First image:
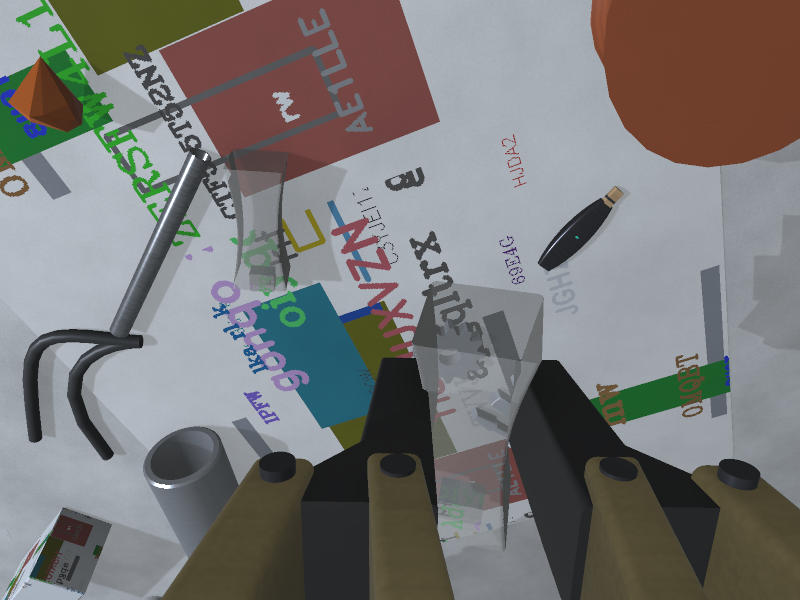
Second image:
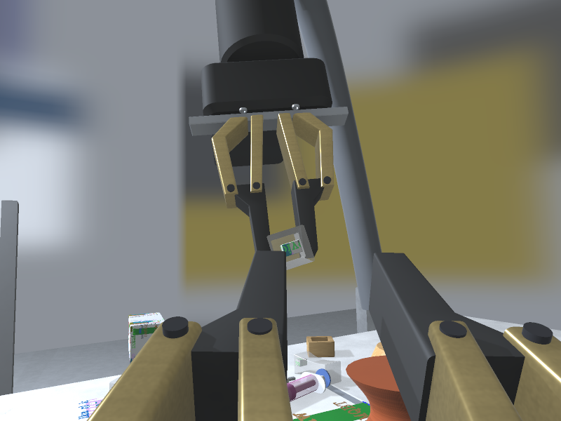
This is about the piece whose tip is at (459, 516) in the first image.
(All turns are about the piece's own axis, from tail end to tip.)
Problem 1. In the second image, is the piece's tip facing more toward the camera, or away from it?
Toward
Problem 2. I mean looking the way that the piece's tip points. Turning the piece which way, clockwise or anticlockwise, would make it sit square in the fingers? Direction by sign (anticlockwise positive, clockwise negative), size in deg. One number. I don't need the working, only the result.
12
